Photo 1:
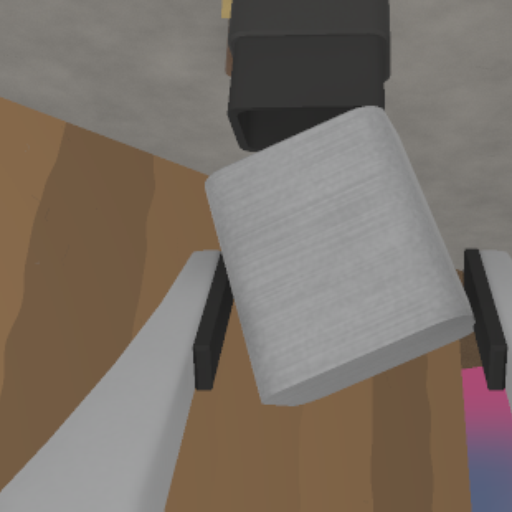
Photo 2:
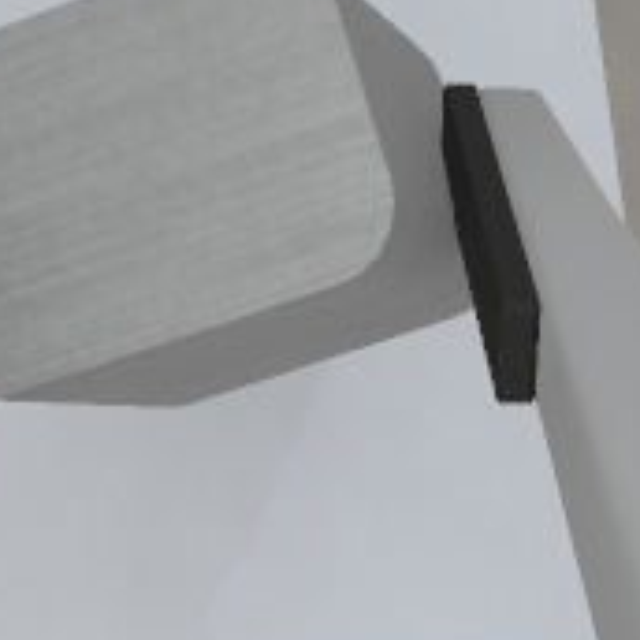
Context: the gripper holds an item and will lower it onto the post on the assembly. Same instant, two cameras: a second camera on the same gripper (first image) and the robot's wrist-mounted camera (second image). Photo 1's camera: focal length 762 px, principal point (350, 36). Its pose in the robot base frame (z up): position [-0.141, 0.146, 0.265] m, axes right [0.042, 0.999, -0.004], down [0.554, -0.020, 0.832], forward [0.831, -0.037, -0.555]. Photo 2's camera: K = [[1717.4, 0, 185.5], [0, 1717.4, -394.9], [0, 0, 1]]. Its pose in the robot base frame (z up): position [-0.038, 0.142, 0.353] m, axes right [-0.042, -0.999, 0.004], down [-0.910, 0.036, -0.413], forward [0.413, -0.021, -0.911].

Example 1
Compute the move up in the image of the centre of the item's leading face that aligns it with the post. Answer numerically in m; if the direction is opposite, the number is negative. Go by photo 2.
0.0036
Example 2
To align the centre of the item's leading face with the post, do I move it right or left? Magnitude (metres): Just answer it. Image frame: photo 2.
left, 0.0001 m
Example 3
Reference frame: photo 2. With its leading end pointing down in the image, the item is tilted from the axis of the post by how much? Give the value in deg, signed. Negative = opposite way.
1
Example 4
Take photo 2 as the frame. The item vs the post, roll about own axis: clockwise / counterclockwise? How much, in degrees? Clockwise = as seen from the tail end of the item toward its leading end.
counterclockwise, 13°
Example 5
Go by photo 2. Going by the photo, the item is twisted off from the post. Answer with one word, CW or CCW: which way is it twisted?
CCW
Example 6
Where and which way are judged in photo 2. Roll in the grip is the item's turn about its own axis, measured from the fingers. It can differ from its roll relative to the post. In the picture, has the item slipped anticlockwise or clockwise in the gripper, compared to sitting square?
anticlockwise
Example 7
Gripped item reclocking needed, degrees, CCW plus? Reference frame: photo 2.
-15°
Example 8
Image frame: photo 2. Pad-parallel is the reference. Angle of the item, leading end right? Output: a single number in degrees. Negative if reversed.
19
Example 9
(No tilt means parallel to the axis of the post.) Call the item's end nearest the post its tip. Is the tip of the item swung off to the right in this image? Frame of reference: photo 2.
Yes.
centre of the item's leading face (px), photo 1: (305, 159)
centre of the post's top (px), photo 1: (308, 130)
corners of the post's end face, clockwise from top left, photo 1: (224, 108), (384, 105), (385, 150), (241, 152)
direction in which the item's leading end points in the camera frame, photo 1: [-0.33, -0.80, 0.50]
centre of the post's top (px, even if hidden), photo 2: (273, 178)
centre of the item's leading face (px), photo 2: (280, 217)
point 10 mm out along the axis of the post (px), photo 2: (279, 164)
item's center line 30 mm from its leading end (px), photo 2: (142, 165)
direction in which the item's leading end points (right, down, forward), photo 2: [0.33, 0.41, 0.85]
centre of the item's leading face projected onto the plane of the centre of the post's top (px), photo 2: (275, 225)
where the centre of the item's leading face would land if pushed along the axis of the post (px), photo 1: (307, 120)
